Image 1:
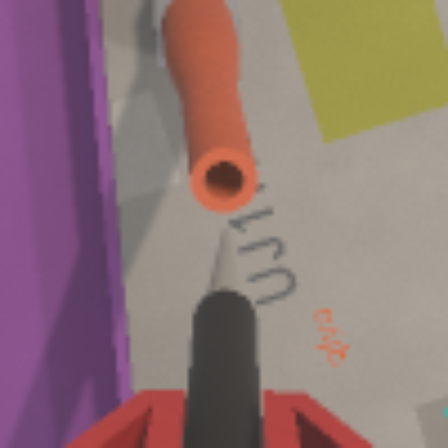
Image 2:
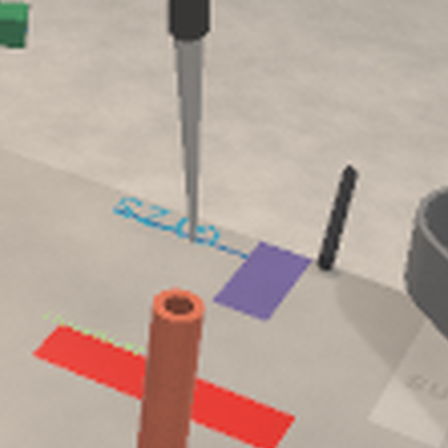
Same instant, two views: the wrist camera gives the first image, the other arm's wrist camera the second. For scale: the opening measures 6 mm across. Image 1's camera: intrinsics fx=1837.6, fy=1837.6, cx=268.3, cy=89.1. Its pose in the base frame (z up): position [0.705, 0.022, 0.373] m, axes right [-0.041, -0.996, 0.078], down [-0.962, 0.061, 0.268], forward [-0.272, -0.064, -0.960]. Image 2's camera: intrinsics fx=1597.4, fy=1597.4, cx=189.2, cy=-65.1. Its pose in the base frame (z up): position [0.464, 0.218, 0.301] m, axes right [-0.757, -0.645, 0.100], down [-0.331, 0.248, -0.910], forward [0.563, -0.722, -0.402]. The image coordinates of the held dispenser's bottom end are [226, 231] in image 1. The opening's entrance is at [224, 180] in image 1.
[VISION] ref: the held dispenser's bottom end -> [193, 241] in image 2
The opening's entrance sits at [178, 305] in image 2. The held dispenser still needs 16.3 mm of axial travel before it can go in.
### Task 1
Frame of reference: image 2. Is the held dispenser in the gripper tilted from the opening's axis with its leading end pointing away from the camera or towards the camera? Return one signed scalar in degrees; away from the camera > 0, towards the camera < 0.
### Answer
-1
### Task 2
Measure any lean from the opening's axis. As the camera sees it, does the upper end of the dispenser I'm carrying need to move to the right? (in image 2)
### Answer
Yes
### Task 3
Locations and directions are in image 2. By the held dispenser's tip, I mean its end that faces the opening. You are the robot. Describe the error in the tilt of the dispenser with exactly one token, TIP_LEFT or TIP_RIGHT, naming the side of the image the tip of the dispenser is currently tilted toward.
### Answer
TIP_RIGHT
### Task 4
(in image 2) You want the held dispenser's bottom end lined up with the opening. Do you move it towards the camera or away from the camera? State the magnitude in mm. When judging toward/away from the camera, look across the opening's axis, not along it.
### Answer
Away, 1.8 mm
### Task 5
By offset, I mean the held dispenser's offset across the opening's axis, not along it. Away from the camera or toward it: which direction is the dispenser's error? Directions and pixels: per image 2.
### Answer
Toward the camera.
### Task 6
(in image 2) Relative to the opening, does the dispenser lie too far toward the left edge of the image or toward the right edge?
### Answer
It lies too far toward the right edge.
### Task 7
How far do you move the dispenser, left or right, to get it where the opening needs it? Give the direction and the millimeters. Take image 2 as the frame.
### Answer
1.3 mm left
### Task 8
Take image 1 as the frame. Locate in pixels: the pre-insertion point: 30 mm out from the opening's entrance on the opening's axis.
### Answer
[236, 250]
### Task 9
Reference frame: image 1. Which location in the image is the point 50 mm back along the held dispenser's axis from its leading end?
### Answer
[224, 334]
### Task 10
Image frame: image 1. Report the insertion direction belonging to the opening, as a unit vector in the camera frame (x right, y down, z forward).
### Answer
[-0.08, -0.27, 0.96]
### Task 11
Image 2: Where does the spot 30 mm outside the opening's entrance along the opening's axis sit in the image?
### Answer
[194, 174]
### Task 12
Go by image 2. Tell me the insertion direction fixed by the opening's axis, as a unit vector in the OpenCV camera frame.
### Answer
[-0.10, 0.91, 0.40]
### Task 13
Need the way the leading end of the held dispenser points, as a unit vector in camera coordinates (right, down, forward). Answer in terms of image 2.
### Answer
[0.02, 0.93, 0.38]
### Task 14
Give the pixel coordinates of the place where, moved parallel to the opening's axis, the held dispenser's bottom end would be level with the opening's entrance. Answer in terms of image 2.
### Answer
[184, 311]
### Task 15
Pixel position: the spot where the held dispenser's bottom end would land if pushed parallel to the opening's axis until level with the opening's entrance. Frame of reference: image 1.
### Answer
[220, 194]
